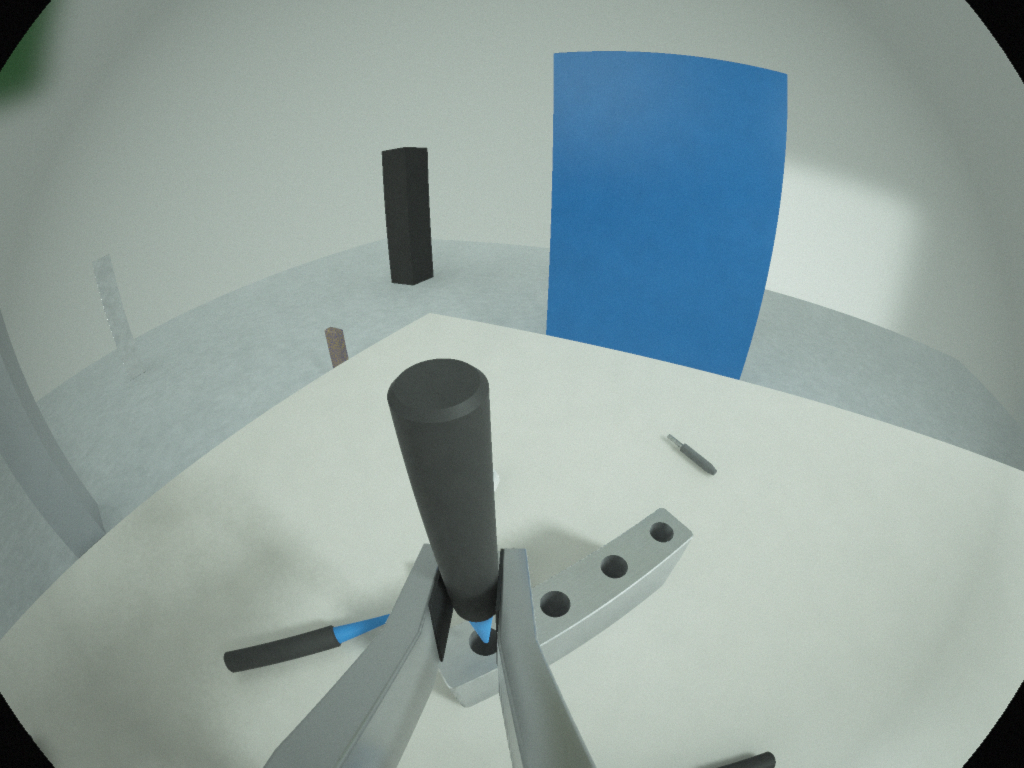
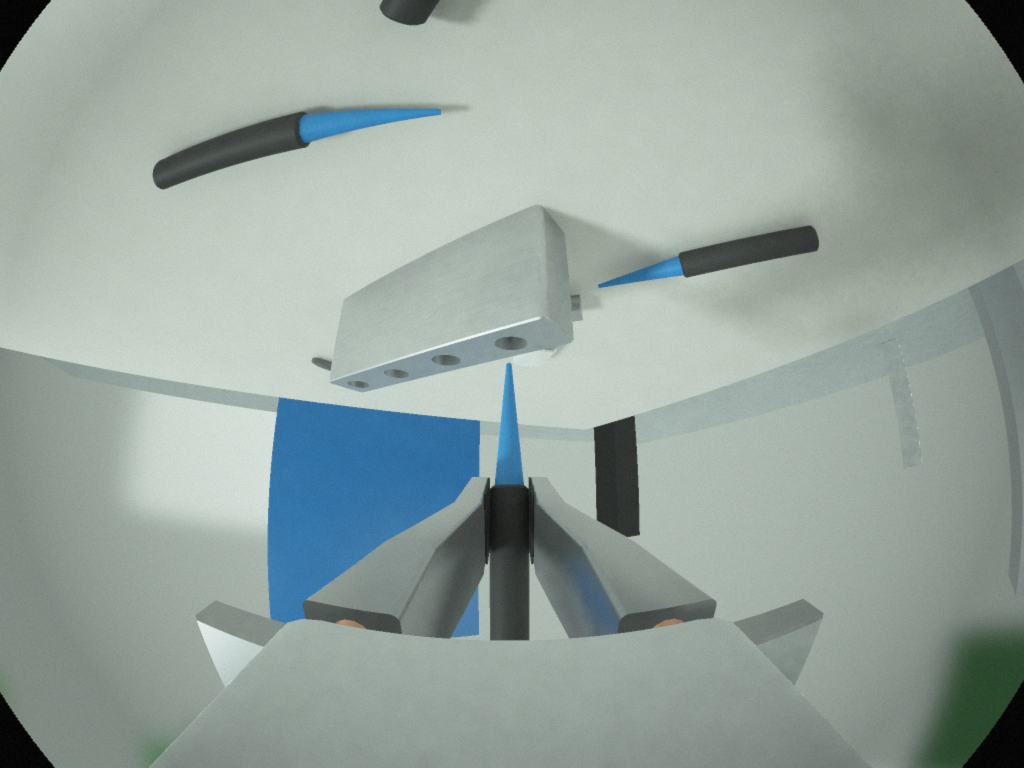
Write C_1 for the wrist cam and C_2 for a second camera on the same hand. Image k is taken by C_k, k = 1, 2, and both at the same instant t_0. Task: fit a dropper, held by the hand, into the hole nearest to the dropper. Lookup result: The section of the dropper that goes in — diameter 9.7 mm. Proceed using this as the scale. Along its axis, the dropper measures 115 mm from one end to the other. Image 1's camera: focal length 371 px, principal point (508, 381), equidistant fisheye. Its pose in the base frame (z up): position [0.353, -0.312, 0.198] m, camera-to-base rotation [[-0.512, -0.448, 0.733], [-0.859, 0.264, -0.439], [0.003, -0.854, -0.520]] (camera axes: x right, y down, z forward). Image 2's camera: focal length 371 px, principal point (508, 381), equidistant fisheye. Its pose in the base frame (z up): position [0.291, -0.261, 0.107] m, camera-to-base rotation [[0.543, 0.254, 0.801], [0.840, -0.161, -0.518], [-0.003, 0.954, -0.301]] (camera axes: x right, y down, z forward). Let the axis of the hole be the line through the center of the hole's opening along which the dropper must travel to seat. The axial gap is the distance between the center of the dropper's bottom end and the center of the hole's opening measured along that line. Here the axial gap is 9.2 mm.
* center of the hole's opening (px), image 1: (485, 641)
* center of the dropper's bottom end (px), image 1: (485, 640)
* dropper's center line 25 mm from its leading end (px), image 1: (481, 621)
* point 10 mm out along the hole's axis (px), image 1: (483, 633)
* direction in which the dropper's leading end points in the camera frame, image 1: [0.00, 0.81, 0.58]
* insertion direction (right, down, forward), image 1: [0.00, 0.85, 0.52]
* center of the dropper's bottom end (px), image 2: (508, 363)
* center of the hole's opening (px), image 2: (511, 343)
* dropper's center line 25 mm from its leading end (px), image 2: (509, 431)
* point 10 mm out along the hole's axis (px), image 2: (511, 368)
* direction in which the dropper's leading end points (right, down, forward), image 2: [0.00, -0.93, 0.37]
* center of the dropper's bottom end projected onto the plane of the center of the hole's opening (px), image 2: (509, 340)
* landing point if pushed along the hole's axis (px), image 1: (487, 647)
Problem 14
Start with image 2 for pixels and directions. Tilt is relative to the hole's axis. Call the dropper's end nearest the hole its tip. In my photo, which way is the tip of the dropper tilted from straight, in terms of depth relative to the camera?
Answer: Away from the camera
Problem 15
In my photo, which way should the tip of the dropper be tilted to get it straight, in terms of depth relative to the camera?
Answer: Toward the camera
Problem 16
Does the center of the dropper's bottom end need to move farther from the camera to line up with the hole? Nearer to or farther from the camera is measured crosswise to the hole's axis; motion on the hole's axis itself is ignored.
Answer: yes
